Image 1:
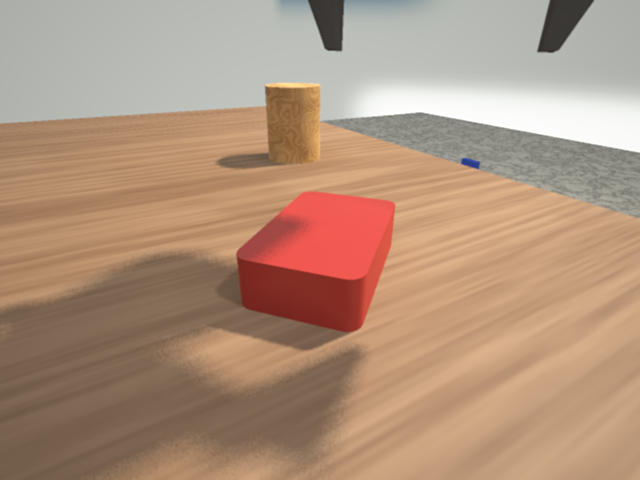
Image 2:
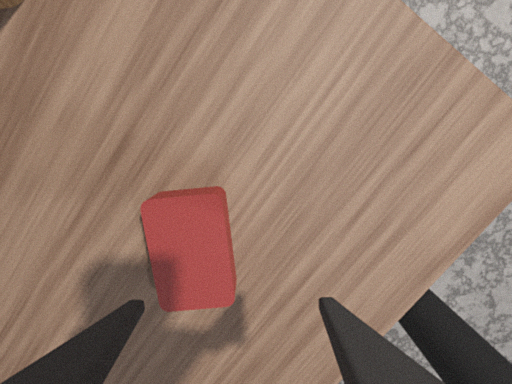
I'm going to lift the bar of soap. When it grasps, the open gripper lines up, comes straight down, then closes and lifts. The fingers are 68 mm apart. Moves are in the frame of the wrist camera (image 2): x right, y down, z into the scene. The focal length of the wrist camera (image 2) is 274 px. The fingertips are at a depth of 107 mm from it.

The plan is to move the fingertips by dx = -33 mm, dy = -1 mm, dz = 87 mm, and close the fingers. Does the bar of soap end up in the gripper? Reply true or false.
true
